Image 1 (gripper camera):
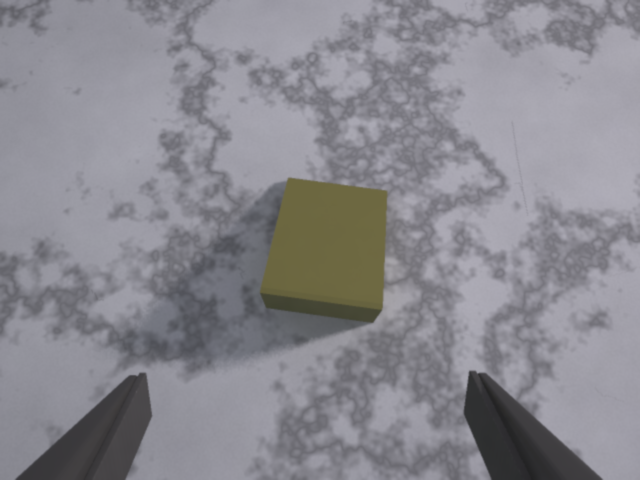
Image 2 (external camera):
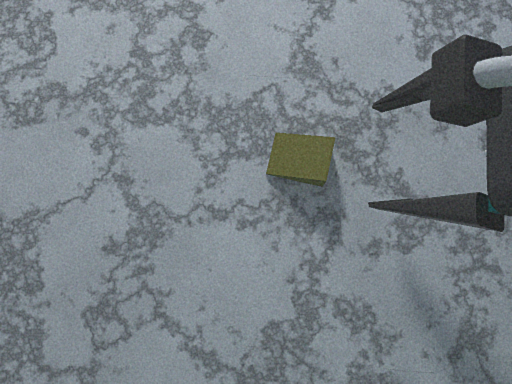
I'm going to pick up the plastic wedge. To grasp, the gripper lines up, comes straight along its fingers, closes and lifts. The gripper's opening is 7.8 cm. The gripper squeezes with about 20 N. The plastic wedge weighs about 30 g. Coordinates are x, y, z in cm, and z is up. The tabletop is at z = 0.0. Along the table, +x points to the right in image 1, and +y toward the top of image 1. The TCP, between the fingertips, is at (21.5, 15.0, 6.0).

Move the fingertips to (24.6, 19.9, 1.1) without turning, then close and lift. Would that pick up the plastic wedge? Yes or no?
No

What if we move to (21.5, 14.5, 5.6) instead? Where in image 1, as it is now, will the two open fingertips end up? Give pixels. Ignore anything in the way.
(152, 415) and (463, 412)

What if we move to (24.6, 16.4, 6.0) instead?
(278, 339) and (580, 337)

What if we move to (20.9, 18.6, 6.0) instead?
(144, 253) and (432, 252)

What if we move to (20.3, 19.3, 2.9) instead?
(156, 263) and (391, 262)

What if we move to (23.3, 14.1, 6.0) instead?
(221, 433) and (542, 430)

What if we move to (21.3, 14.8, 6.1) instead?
(140, 401) and (459, 399)
